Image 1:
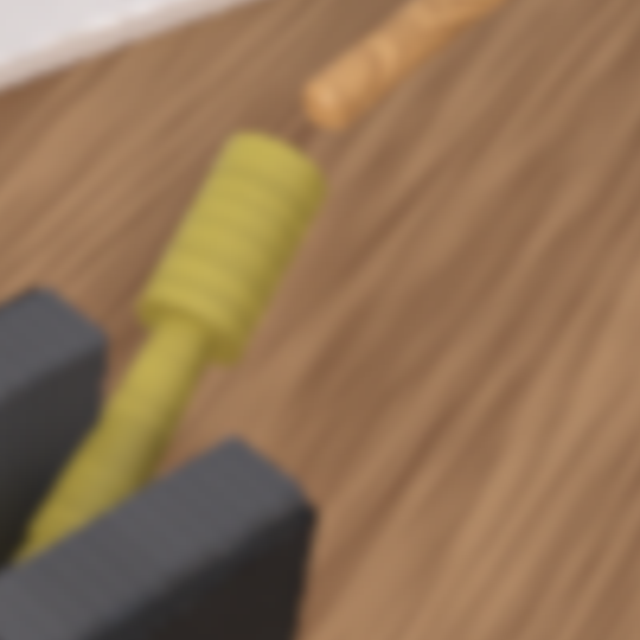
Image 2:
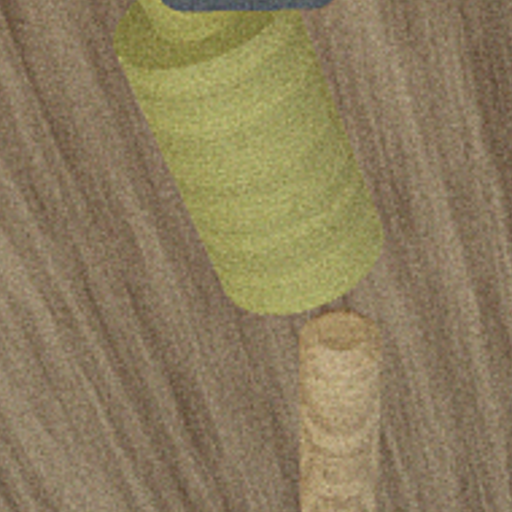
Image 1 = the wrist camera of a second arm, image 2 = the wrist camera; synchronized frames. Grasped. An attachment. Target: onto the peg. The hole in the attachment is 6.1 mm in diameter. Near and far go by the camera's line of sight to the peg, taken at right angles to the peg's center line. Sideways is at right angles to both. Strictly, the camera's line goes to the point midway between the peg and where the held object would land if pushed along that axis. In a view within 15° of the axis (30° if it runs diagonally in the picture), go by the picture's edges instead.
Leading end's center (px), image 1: (278, 167)
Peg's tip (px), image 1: (317, 111)
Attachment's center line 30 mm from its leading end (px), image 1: (141, 420)
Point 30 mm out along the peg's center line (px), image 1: (100, 283)
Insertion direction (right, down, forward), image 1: [0.63, -0.53, 0.57]
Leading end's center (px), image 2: (303, 258)
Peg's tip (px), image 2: (340, 331)
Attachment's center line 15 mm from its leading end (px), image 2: (228, 79)
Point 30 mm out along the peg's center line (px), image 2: (344, 11)
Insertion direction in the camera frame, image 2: [-0.01, 0.67, 0.74]
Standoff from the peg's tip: 8.1 mm
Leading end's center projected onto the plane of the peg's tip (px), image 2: (304, 333)
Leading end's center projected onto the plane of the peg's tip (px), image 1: (334, 122)
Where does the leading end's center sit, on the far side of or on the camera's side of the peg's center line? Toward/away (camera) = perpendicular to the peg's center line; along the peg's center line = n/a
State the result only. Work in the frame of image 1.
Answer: Camera's side
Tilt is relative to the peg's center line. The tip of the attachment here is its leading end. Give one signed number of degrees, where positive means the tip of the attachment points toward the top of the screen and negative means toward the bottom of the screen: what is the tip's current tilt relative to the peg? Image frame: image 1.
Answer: 20.4
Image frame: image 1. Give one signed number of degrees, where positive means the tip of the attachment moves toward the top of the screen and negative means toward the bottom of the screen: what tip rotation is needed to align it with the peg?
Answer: -20.4
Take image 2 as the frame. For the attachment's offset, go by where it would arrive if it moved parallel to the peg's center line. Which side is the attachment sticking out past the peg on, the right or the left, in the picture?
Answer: left
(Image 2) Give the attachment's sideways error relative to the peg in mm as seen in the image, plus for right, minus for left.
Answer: -2.5 mm
